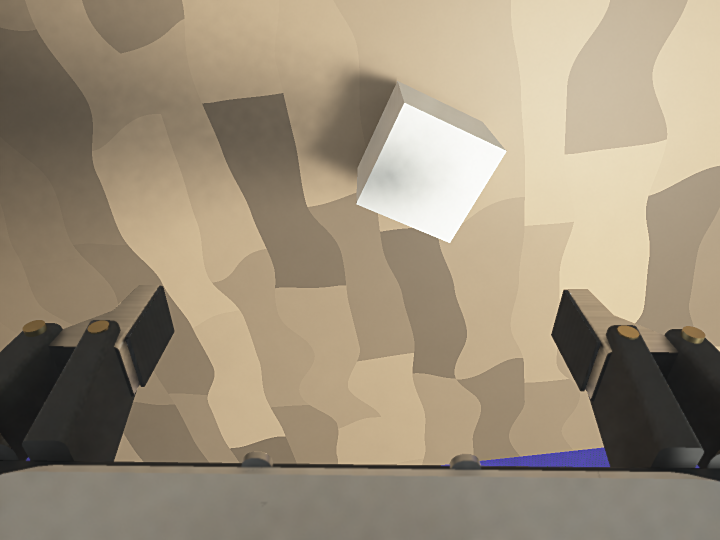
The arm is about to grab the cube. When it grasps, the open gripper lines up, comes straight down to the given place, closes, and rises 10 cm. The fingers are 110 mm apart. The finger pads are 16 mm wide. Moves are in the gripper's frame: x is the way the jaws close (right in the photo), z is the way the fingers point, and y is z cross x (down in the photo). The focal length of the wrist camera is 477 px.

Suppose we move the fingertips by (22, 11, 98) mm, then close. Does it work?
No.

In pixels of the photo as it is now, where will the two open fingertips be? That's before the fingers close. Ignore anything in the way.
(294, 205) and (528, 207)

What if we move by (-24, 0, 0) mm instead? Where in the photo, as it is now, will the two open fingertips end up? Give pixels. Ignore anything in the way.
(85, 308) and (472, 311)

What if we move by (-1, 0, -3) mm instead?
(160, 316) and (555, 319)

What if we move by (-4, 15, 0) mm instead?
(165, 348) and (531, 352)

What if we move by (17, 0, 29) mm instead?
(249, 258) and (578, 261)
